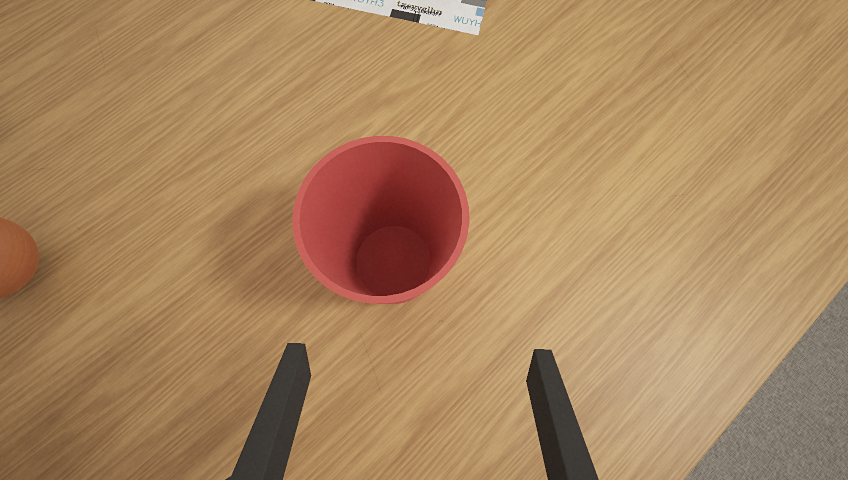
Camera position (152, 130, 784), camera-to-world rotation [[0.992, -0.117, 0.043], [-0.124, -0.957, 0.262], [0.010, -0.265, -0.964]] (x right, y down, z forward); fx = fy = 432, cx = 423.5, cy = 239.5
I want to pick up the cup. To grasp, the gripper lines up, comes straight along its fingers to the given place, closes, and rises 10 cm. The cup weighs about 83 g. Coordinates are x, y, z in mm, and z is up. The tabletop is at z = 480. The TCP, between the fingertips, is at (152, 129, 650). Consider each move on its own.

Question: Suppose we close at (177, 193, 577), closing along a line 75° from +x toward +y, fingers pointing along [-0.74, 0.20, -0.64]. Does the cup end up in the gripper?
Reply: No

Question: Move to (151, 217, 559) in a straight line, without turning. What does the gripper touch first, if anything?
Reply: The cup

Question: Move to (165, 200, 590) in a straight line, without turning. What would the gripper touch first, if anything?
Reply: Nothing

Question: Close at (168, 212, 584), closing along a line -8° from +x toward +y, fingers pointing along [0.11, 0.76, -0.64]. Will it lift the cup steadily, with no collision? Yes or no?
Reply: Yes

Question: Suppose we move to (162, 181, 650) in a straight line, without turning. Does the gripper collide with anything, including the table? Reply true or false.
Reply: false
